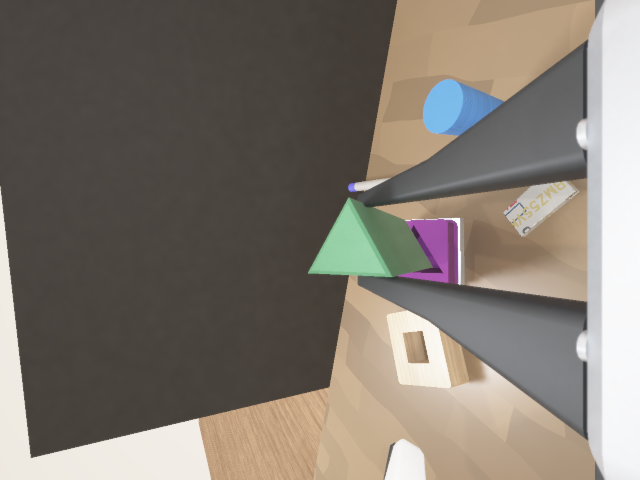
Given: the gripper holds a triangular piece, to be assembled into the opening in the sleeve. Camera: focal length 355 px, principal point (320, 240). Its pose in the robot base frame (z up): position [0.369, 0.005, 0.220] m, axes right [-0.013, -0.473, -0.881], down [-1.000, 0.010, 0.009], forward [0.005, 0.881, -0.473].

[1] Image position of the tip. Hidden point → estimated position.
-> (405, 250)

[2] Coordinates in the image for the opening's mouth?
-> (414, 256)

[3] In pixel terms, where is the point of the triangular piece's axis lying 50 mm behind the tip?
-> (383, 250)

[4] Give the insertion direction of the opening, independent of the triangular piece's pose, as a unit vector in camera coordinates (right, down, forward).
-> [0.43, 0.00, 0.91]

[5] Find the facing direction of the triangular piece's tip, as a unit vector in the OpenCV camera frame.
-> [0.43, 0.03, 0.90]

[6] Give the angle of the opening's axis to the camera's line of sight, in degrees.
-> 11°

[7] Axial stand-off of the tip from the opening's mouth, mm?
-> Unclear from nearly end-on: about 0 to 16 mm. A side view would help.

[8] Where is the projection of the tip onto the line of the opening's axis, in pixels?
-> (410, 257)

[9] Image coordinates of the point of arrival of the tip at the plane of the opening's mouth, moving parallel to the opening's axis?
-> (409, 250)

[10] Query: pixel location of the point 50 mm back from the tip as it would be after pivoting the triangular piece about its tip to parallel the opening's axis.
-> (384, 253)

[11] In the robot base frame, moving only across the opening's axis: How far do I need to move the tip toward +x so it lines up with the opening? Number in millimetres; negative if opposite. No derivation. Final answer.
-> -4.0

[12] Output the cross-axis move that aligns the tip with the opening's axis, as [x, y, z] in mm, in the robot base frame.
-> [-4.0, -2.3, -1.7]

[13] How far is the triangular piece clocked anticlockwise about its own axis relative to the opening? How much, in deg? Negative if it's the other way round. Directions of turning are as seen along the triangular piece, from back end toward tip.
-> -1

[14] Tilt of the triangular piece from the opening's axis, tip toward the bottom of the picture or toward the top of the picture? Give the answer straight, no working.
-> Down

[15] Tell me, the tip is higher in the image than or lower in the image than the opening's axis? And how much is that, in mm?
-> Higher, 4.0 mm

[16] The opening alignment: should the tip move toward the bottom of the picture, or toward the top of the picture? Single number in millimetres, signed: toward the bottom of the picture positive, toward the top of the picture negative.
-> 4.0

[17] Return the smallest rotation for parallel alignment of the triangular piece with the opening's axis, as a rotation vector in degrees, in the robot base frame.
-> [0, -2, -1]
